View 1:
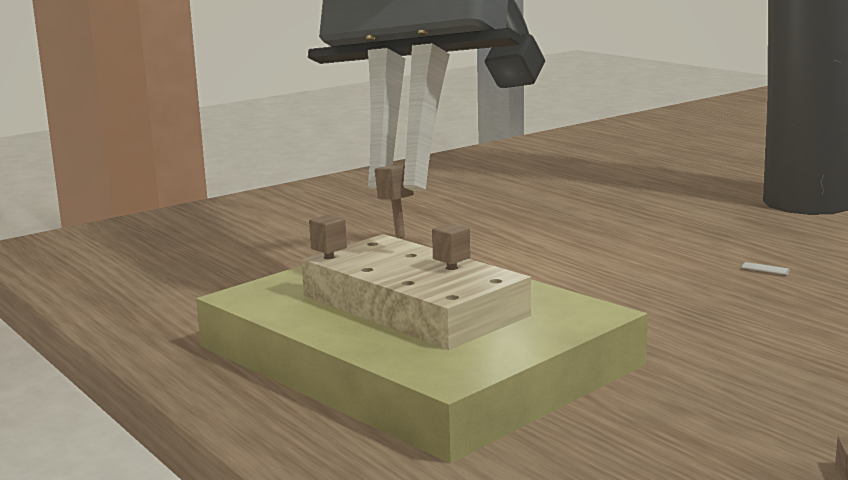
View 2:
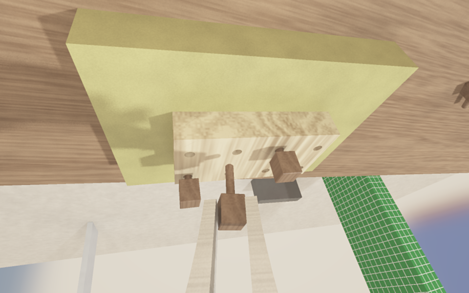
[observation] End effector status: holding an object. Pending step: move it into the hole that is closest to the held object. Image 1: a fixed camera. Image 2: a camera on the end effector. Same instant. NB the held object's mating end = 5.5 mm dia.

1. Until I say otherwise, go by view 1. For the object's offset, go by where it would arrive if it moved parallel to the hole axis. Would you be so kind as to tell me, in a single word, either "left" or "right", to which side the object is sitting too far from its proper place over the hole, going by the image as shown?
left
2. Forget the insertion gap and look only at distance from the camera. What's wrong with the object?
Too far from the camera.
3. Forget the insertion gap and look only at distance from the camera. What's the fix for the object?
Move it toward the camera.
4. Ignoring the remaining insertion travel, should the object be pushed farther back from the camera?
No.
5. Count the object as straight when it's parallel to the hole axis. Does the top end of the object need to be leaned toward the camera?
Yes
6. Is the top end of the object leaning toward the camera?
No
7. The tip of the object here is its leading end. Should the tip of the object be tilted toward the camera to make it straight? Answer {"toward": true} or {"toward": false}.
{"toward": false}
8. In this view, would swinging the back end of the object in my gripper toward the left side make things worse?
Yes
